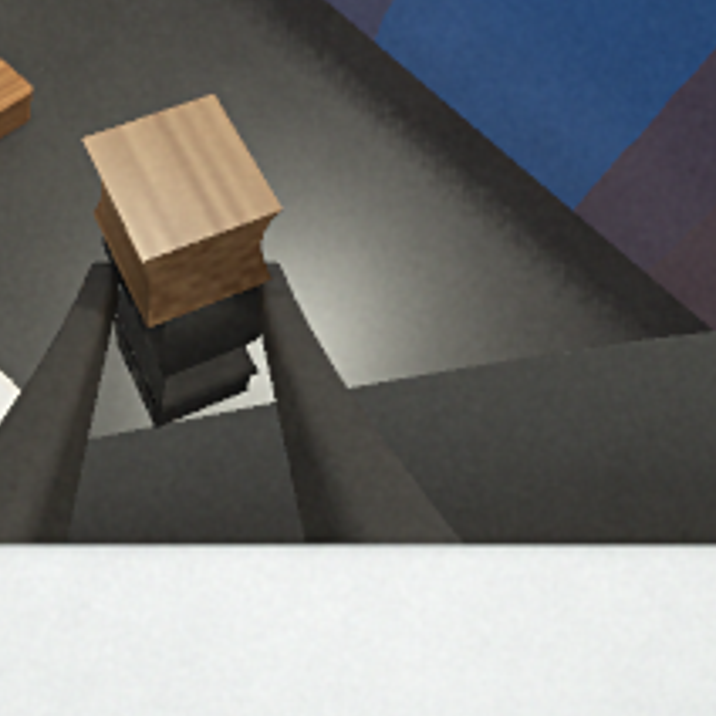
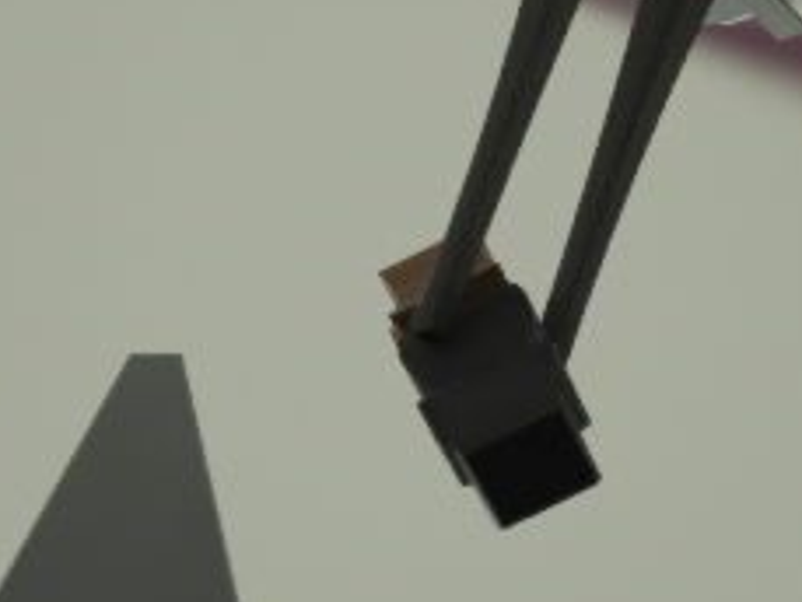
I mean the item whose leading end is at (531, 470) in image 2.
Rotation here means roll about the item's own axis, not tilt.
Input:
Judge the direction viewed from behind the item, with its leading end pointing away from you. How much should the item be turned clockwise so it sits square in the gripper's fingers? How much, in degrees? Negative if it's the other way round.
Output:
24
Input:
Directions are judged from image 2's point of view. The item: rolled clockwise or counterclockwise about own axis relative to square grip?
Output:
clockwise
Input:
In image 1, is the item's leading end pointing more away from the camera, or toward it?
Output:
away
